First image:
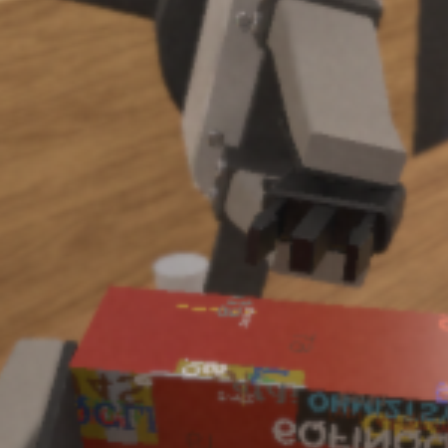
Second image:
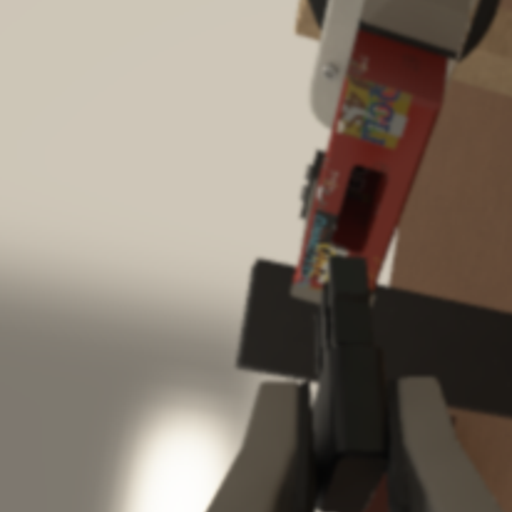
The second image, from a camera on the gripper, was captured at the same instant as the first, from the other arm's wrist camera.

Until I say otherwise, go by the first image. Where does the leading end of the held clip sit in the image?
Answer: (301, 255)
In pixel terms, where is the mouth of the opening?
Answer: (298, 349)
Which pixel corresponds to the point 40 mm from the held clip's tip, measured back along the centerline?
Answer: (340, 200)
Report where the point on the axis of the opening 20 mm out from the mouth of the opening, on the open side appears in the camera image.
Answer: (313, 285)
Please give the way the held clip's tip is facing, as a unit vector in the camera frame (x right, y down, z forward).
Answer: [-0.24, 0.43, -0.87]
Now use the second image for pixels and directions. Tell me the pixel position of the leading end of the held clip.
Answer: (339, 289)
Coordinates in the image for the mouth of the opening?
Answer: (358, 211)
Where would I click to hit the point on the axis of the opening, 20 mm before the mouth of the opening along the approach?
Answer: (345, 272)
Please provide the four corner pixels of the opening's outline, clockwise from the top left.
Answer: (352, 162), (390, 174), (363, 255), (329, 245)
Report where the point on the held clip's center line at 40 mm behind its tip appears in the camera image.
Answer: (350, 464)
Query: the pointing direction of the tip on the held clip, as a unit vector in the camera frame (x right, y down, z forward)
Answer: [-0.07, -0.89, 0.45]
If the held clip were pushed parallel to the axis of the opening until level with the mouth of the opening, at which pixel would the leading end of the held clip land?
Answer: (358, 199)
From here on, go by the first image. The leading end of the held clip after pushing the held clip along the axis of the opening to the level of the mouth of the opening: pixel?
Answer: (278, 343)
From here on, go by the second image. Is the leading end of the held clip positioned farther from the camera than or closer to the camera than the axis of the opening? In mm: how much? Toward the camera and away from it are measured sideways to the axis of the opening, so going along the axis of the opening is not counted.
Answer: Closer, 3.5 mm
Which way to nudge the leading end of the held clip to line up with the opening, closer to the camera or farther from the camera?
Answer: Farther
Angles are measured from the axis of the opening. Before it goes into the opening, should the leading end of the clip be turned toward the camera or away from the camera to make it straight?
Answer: away
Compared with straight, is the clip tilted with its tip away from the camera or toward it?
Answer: It's tilted with its tip toward the camera.
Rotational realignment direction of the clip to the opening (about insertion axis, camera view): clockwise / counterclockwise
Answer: clockwise
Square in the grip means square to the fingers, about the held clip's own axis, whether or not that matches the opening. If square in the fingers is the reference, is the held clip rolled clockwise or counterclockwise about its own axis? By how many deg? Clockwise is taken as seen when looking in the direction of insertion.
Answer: Clockwise, 10°
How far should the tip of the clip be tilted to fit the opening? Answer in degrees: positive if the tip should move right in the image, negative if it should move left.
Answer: +13°
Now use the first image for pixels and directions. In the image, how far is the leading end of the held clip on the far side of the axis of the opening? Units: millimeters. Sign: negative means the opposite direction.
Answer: -0.2
